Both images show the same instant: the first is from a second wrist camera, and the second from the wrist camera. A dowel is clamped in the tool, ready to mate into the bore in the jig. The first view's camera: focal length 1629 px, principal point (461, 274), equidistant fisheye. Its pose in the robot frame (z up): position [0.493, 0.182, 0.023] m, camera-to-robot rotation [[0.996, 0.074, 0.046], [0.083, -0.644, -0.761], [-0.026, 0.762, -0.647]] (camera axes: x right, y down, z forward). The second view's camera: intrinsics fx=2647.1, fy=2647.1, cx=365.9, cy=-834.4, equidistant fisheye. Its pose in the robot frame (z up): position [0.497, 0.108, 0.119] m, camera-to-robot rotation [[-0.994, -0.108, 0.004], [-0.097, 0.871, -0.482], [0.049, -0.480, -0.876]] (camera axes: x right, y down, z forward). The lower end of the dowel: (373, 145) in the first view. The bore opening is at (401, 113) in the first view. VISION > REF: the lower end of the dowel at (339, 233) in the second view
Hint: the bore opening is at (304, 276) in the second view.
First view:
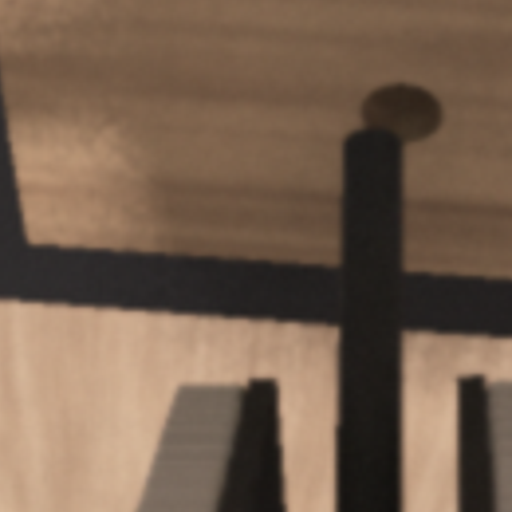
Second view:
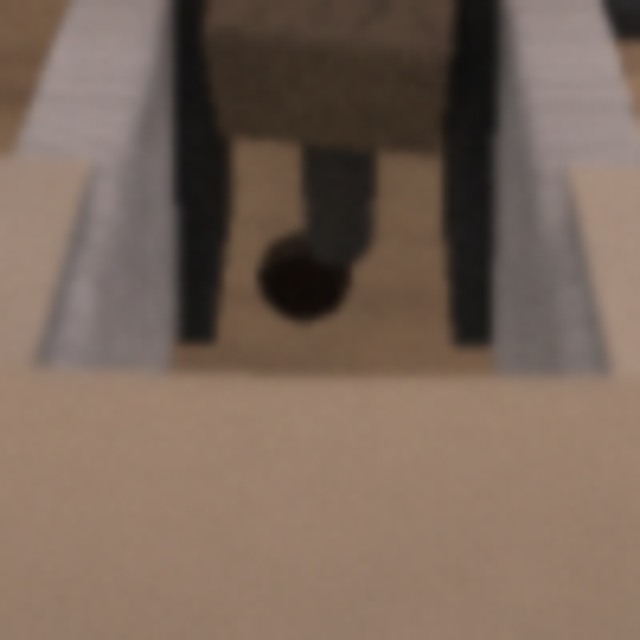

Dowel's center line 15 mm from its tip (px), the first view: (370, 305)
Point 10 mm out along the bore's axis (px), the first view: (395, 205)
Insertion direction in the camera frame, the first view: [0.03, -0.76, 0.65]
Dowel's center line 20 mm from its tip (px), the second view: (338, 156)
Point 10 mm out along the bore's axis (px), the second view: (308, 264)
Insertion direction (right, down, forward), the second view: [-0.05, 0.48, 0.88]
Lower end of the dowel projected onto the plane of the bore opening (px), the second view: (339, 234)
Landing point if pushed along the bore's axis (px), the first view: (373, 140)
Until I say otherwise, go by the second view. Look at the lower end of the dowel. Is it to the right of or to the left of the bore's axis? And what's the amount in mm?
2 mm right
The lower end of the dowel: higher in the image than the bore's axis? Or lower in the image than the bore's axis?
Higher
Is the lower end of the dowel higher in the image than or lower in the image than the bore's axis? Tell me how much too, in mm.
3 mm higher
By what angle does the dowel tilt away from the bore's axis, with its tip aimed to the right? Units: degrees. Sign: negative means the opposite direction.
2.3
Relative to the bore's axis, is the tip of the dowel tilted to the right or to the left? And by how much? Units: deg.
2.3° right
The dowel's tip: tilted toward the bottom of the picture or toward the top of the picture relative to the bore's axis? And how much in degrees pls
8.9° down
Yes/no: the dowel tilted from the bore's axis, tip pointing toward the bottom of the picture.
Yes
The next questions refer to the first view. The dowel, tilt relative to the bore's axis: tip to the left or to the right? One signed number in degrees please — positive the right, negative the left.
-3.2
